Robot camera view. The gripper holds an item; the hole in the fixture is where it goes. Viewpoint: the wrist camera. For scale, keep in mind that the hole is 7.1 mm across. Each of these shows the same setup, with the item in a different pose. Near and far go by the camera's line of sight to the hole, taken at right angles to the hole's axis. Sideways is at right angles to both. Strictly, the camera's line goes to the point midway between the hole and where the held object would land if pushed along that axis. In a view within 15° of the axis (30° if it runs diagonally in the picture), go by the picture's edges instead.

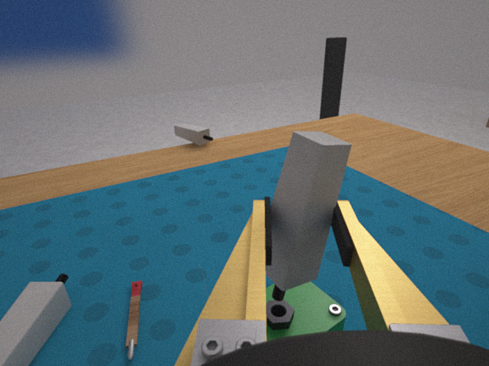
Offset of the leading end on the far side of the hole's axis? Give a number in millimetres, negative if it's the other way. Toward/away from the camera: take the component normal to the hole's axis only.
-1.4

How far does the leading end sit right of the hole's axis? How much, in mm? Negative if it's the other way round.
-0.7
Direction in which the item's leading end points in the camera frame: [-0.18, 0.91, 0.38]

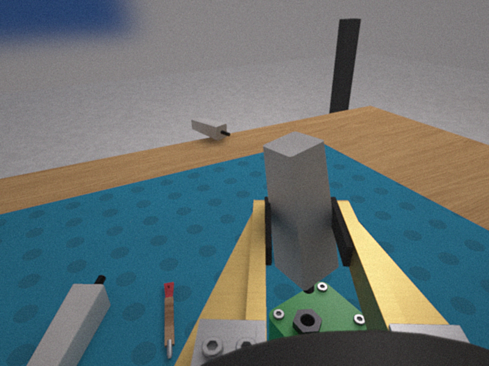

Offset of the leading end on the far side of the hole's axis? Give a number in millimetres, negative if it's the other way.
-2.1

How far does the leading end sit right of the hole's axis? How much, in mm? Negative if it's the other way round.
-1.1
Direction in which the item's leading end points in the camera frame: [0.17, 0.85, 0.49]

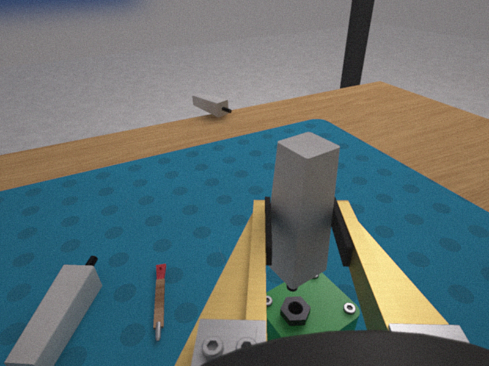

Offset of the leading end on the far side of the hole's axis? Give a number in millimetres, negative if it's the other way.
0.7

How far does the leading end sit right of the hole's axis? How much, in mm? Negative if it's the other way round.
-2.7
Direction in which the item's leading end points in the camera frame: [0.00, 0.84, 0.54]

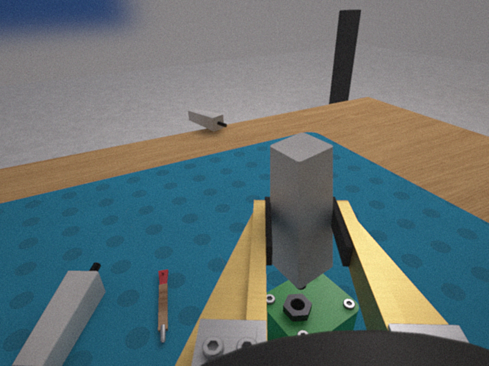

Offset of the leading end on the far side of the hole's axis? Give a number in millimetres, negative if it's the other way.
-4.0

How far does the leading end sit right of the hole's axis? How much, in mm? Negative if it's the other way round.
0.6
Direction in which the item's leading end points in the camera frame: [0.10, 0.82, 0.56]

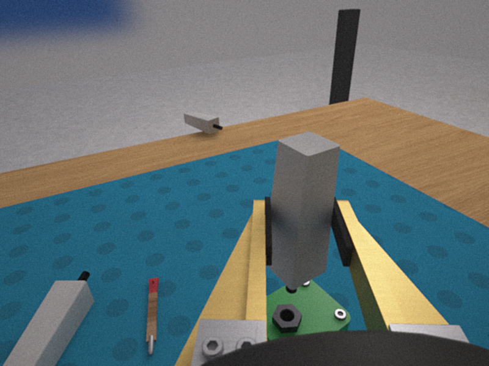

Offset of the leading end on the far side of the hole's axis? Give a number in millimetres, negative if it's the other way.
-0.2

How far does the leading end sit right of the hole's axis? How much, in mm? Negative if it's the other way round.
1.4
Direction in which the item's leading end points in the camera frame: [-0.01, 0.86, 0.51]

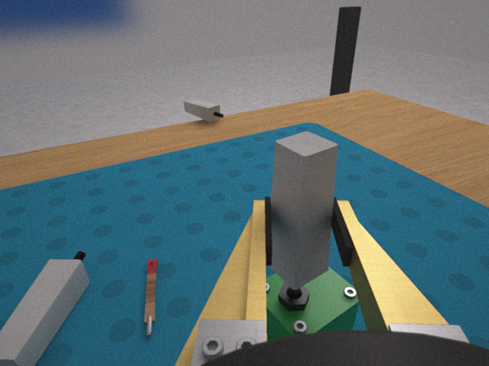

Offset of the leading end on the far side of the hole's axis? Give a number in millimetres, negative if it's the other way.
0.0

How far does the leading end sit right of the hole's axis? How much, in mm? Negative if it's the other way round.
0.0
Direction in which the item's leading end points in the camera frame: [0.03, 0.86, 0.52]

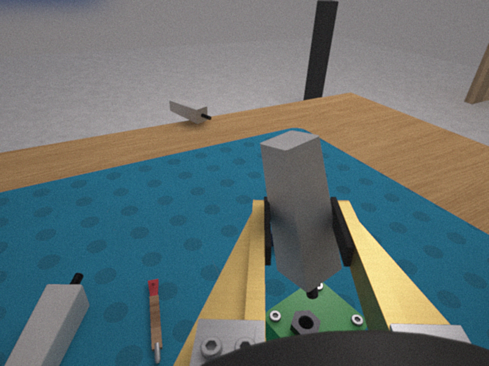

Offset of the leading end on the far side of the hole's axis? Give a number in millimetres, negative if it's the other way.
-0.1

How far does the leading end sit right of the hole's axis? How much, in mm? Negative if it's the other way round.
0.0
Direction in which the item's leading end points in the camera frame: [0.20, 0.89, 0.41]

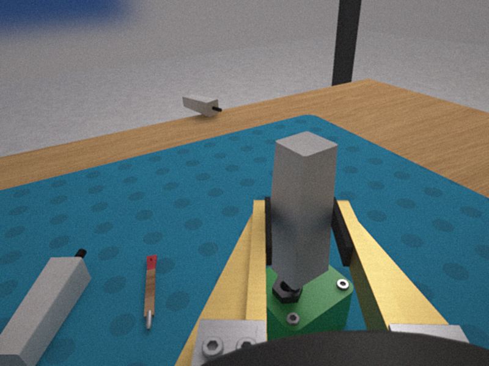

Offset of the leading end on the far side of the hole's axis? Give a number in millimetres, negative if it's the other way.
-3.9

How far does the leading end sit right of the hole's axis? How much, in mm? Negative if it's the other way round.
3.5
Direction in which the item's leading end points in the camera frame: [0.03, 0.86, 0.52]
